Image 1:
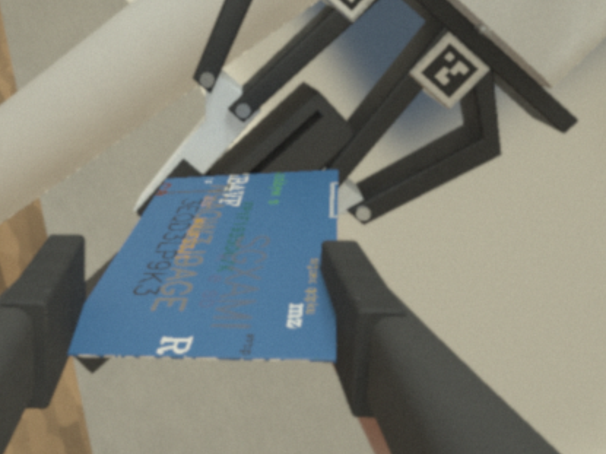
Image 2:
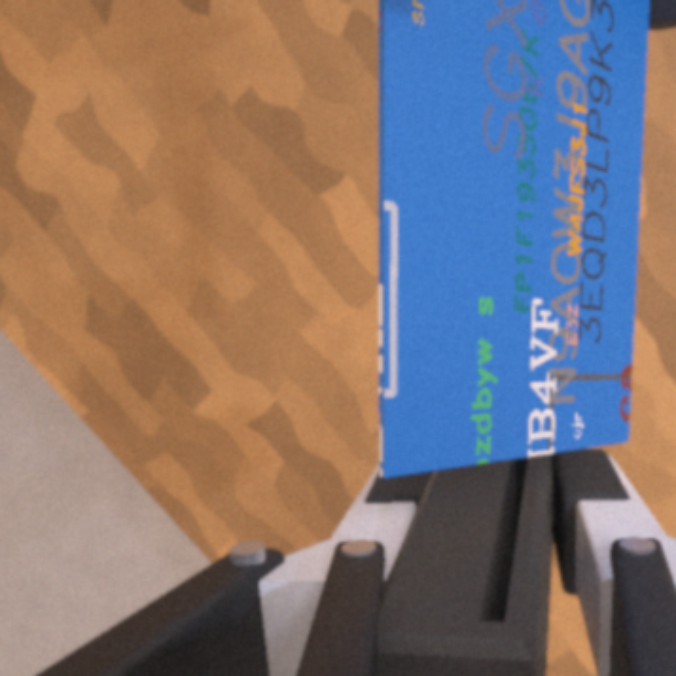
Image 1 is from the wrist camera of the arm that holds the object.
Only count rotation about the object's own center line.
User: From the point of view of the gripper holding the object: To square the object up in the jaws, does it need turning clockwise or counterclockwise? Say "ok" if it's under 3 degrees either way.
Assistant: Clockwise
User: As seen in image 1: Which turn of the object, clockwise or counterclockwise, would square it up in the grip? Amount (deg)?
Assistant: Clockwise, 9 degrees
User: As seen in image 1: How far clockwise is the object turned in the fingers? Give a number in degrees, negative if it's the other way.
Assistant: -9
